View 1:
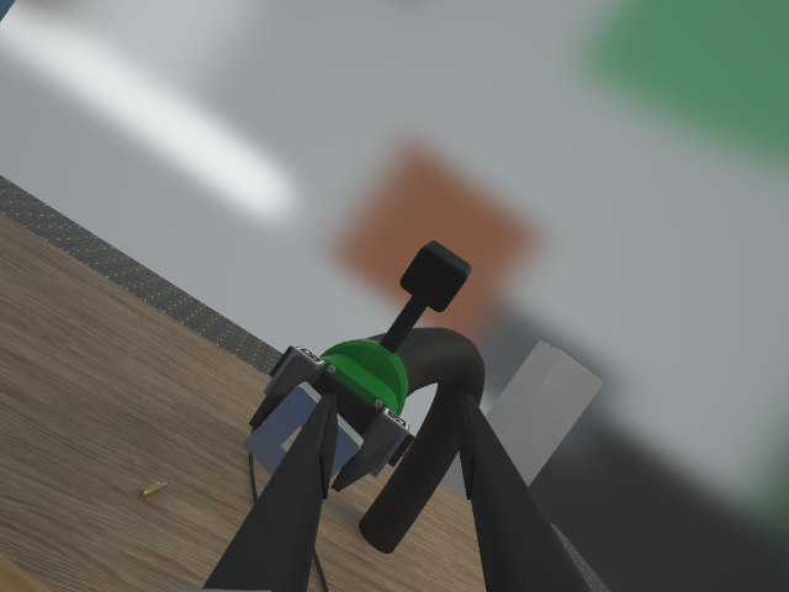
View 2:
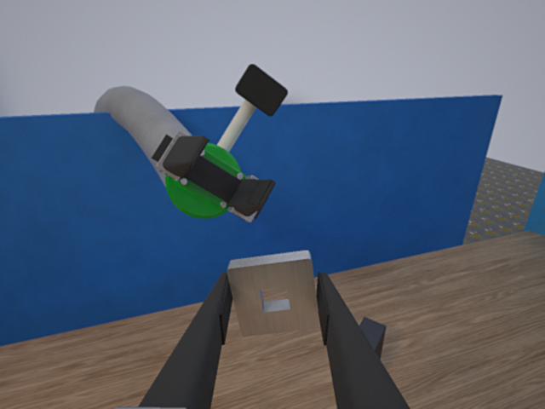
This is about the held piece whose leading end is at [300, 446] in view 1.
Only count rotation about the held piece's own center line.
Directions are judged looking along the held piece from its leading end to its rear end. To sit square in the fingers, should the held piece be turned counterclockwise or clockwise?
Counterclockwise
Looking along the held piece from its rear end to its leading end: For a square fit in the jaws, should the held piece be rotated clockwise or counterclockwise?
Clockwise
